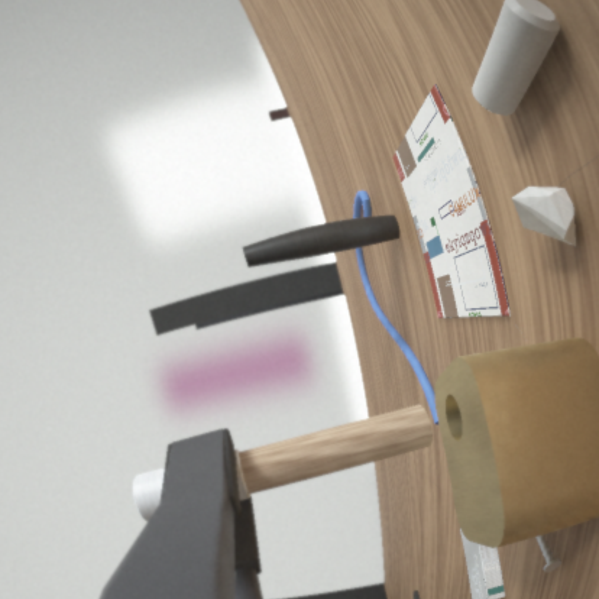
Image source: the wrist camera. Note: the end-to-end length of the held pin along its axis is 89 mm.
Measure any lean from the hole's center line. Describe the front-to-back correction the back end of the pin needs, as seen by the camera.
Leaning away from the camera
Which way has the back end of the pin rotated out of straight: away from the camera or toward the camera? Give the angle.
Toward the camera, 5.4°
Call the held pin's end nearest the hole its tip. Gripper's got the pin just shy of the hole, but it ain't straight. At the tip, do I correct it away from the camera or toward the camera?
Toward
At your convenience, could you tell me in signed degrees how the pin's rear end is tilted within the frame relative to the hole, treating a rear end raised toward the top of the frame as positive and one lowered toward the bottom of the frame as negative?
-3.7°
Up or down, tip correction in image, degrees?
Down 3.7°
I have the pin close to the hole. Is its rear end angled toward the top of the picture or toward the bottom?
Bottom
